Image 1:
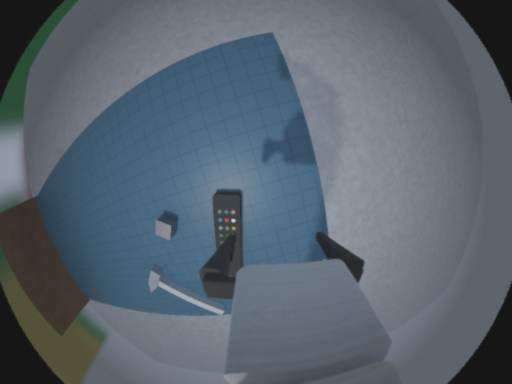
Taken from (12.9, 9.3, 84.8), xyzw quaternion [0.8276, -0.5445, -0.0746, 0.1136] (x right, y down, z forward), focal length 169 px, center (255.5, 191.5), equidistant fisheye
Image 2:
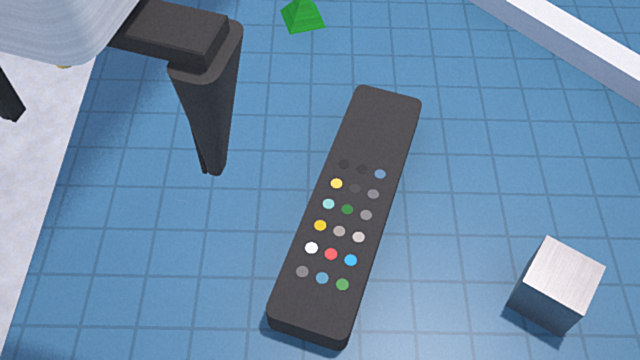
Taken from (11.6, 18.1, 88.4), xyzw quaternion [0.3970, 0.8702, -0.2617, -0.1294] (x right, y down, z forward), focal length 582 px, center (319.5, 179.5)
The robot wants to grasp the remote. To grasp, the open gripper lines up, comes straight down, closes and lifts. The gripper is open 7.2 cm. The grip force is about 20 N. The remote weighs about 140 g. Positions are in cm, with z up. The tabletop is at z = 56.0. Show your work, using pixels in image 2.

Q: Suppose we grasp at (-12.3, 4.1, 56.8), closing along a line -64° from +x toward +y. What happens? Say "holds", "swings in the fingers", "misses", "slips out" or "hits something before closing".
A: Open fingertips: (332, 101) and (431, 122)
Their height above the table: 0.8 cm
Way in: clear.
The fingers overlap it by 1.1 cm from their tips.
Width at the pads: 4.8 cm
Once gripped, the pads press on it head-on.
Weight: about 140 g
Center of mass: (351, 202), 8.1 cm horizontally from the middle of where it's gripped
The pads can hold that.
Answer: holds
